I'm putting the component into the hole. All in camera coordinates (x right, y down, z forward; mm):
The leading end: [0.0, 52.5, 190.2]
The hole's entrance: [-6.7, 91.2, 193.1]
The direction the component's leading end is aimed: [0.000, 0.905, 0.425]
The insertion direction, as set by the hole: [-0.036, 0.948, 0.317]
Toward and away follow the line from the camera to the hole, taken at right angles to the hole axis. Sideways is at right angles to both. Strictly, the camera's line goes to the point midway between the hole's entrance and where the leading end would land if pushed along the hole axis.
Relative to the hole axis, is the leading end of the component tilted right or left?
Right

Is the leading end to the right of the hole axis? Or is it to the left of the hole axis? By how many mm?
5.3 mm right

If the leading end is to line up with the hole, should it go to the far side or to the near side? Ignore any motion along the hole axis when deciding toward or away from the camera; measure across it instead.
Near side

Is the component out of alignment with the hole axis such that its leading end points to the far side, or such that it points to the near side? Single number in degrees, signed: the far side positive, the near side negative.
7
